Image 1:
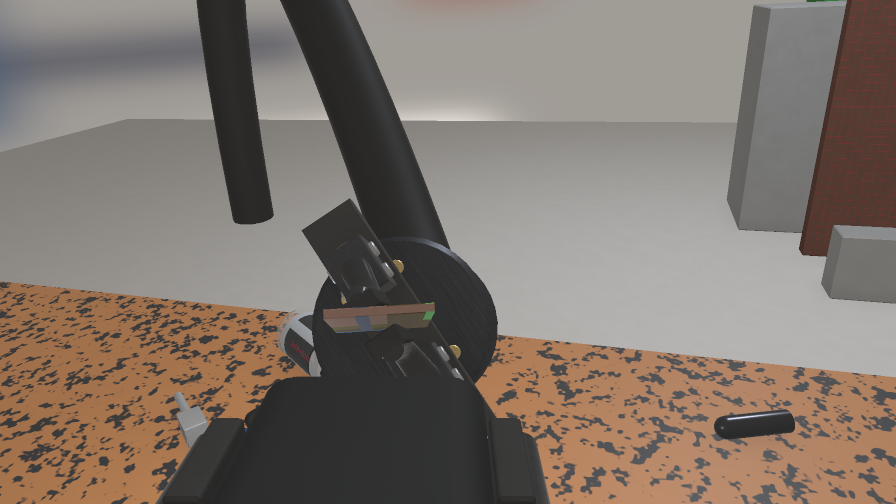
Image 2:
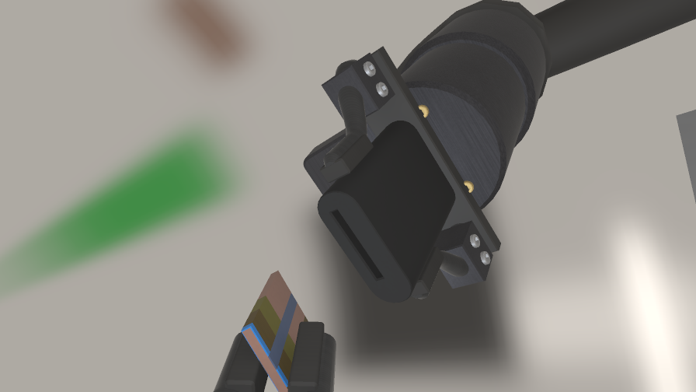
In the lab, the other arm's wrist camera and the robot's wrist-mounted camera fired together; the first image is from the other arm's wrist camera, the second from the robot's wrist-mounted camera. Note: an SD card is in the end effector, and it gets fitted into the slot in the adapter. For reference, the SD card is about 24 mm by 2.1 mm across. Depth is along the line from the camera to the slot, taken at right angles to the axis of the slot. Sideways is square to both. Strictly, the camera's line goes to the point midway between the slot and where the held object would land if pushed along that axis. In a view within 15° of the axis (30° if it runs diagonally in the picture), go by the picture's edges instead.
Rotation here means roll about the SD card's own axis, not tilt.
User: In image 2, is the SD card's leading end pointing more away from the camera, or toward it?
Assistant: Away

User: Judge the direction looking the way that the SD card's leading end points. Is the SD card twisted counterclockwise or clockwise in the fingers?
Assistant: Counterclockwise

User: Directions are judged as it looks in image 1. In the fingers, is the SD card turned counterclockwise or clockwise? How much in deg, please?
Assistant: Clockwise, 30 degrees

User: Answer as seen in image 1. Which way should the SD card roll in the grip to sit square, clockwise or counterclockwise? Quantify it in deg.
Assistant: Counterclockwise, 30 degrees

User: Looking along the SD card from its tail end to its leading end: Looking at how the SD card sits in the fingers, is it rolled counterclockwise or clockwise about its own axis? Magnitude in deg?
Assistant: Counterclockwise, 30 degrees
